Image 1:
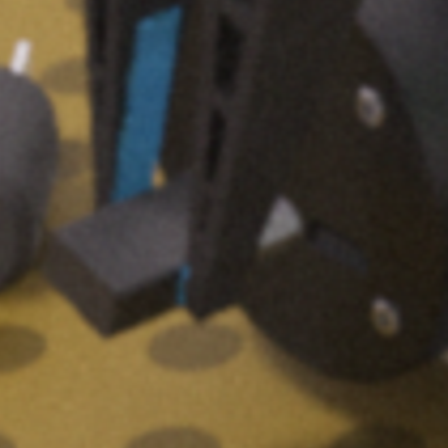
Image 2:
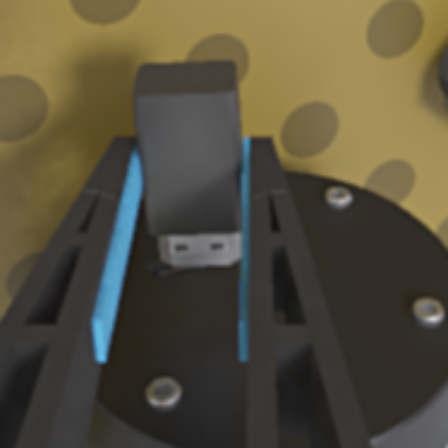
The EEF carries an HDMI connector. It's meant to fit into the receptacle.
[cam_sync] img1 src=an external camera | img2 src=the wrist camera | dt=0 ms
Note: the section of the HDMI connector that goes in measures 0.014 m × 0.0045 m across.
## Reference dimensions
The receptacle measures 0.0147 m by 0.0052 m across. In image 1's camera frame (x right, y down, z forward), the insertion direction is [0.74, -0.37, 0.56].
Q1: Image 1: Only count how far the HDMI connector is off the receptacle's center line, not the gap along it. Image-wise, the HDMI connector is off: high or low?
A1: High

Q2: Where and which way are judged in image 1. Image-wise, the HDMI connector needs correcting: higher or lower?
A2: Lower

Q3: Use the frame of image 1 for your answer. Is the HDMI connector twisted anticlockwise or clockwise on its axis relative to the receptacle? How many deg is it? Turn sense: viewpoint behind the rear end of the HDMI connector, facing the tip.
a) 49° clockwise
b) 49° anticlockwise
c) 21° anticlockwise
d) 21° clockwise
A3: d

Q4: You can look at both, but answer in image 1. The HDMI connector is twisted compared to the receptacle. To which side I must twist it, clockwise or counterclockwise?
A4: Counterclockwise

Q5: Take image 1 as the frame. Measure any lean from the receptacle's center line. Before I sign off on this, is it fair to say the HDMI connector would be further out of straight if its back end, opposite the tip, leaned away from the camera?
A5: No

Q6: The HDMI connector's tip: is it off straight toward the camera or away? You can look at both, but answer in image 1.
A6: Away, by 3°.

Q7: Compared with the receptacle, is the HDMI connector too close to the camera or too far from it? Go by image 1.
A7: Too close

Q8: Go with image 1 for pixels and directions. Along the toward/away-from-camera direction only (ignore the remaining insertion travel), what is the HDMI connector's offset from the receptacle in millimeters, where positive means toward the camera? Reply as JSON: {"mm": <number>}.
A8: {"mm": 8}
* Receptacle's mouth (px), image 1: (336, 245)
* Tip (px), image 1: (272, 200)
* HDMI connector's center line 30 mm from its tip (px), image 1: (112, 271)
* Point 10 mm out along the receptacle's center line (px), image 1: (284, 269)
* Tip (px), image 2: (201, 257)
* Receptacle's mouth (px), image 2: (187, 263)
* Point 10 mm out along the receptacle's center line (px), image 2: (184, 220)
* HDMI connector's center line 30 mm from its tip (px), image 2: (188, 110)
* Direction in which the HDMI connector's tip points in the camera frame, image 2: [0.04, 0.89, 0.45]
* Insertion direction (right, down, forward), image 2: [0.02, 0.91, 0.42]
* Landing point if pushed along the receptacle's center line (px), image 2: (204, 308)
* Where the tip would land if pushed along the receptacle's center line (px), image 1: (332, 174)
